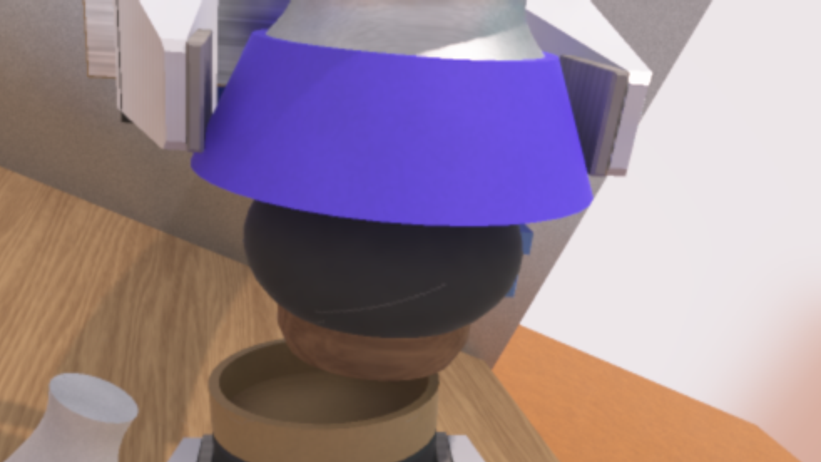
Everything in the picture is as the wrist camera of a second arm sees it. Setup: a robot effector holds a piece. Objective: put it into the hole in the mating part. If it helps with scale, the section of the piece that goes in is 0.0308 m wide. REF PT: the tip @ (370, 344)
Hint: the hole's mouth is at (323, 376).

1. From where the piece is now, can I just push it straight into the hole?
No. Tilt the piece's tail end 5° to the left, pivoting on its tip. Move the piece 7.6 mm to the left and 1.9 mm toward the viewer. Then guide it straight in.
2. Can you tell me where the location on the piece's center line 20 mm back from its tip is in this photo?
(384, 221)
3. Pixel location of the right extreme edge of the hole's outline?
(428, 376)
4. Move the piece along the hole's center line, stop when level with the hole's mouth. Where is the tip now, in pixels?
(369, 371)
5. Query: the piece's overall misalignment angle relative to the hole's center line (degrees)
5
